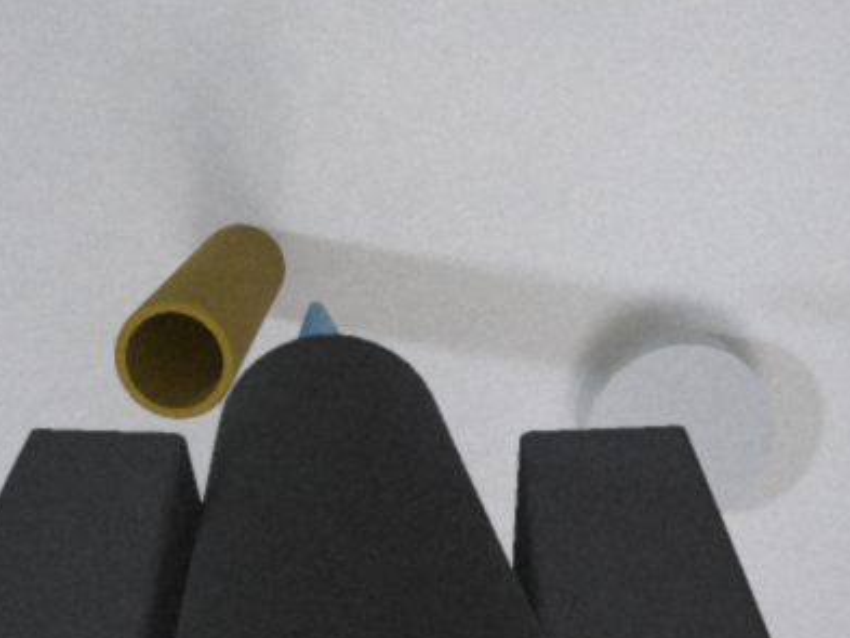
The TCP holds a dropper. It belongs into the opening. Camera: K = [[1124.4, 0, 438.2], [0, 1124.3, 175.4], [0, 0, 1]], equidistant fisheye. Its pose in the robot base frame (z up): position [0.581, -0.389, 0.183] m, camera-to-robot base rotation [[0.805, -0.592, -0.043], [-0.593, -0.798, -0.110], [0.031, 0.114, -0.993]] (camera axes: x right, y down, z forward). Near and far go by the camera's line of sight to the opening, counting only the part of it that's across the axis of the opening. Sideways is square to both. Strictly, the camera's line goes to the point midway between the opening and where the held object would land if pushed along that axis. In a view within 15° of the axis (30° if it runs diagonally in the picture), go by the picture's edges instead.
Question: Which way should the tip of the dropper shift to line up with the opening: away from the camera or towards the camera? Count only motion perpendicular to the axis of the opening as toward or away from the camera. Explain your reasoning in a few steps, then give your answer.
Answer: Tip at [316, 309], opening at [173, 361]
Gap along the axis ≈ 2.2 mm
Pushed straight in, it lands at [317, 305]
Its miss has a component of 118.5 px towards the camera
Scale that way ≈ 8.19 px/mm
Offset = 118.5 / 8.19 = 14.5 mm
Answer: Away

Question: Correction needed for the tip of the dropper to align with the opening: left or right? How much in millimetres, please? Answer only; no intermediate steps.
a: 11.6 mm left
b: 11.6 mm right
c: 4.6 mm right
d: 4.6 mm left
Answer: a

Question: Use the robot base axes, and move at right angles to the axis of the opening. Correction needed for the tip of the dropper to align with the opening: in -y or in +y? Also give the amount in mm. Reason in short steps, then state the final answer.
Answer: Move right ≈ -11.6 mm, along [0.41, -0.91, 0.00]
Move away from the camera ≈ 14.5 mm, along [-0.91, -0.41, 0.00]
y: -11.6 × -0.91 + 14.5 × -0.41 = 4.6 mm
Answer: +y, 4.6 mm

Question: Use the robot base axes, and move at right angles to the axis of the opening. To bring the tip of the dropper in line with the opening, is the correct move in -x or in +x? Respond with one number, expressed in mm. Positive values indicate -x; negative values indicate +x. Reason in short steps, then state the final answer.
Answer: Move right ≈ -11.6 mm, along [0.41, -0.91, 0.00]
Move away from the camera ≈ 14.5 mm, along [-0.91, -0.41, 0.00]
x: -11.6 × 0.41 + 14.5 × -0.91 = -18.0 mm
Answer: 18.0

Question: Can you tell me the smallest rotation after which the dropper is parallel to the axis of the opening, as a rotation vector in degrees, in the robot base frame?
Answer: [-2, -5, 0]

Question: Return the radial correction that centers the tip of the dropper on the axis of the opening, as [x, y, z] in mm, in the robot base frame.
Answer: [-17.9, 4.7, 0.0]

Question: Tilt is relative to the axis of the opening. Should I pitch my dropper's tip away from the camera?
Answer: No.

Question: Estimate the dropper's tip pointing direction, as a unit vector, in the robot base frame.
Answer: [-0.10, 0.03, -0.99]

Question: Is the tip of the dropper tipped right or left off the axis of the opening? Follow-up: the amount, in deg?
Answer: Left, 4°

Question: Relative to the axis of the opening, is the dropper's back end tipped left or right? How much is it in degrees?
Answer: Right, 4°

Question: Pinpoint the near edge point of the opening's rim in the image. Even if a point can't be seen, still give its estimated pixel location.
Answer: [196, 318]

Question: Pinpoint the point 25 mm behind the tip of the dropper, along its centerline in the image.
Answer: [321, 364]

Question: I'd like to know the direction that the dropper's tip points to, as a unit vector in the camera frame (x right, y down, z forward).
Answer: [-0.13, -0.08, 0.99]

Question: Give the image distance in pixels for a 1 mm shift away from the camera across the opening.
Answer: 7.9

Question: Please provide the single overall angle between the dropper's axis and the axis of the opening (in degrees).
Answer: 6°
